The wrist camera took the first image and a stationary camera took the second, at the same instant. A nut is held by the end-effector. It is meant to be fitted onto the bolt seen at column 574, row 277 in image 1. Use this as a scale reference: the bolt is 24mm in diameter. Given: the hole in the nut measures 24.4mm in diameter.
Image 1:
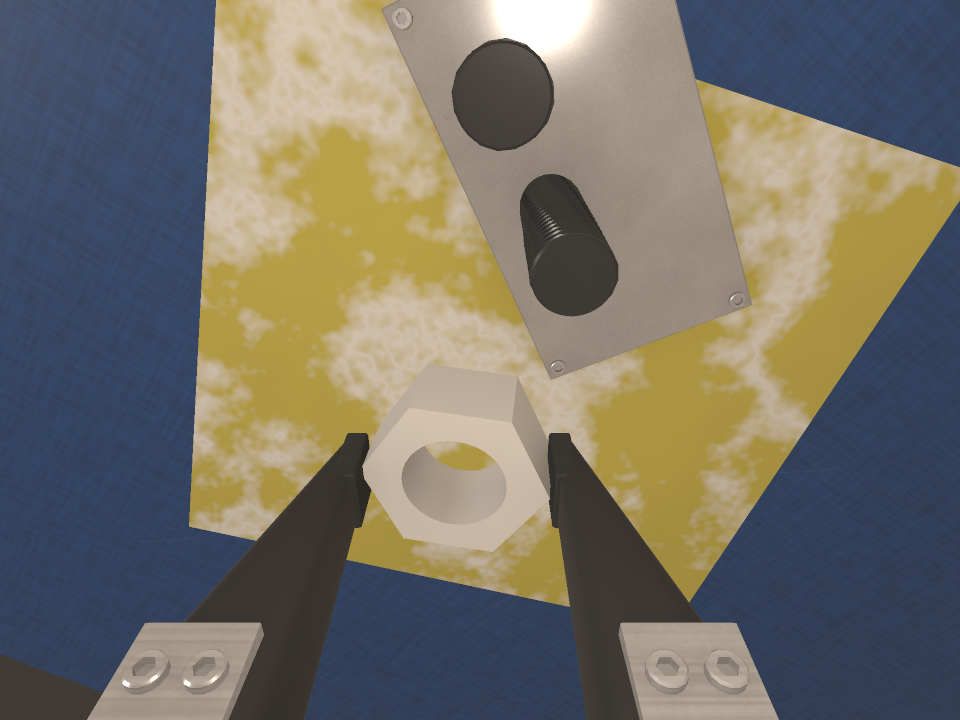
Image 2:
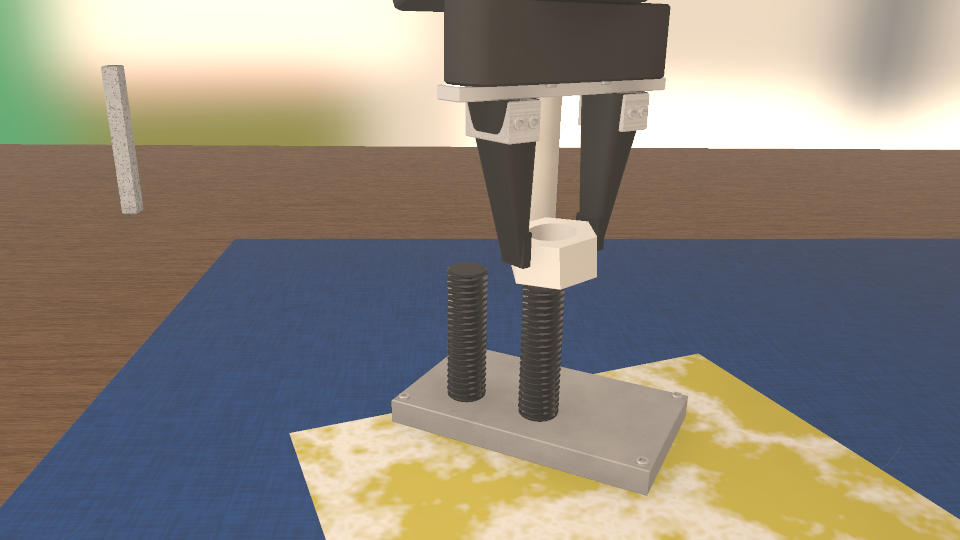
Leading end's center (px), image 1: [465, 433]
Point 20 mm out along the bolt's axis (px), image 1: [584, 307]
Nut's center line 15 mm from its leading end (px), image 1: [457, 469]
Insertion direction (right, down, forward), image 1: [0.02, -0.48, 0.88]
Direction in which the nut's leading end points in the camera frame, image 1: [0.11, -0.47, 0.87]
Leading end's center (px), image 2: [553, 271]
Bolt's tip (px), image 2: [543, 282]
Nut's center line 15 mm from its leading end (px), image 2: [552, 242]
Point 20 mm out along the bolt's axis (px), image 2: [545, 247]
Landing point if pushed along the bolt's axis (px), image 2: [551, 314]
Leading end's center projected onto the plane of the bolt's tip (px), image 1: [469, 389]

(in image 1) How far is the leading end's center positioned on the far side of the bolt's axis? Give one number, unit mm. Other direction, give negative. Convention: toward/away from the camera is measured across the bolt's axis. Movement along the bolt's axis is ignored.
31.9

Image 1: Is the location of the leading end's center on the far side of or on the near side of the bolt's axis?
Far side

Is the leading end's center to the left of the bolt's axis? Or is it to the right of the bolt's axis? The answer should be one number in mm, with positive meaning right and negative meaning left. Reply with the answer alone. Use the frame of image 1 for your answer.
-31.4

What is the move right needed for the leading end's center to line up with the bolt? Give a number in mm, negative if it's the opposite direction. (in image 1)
31.4

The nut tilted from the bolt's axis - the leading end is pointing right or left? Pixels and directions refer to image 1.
Right

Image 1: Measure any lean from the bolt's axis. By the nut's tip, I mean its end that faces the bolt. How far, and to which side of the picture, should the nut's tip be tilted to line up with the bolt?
5° to the left
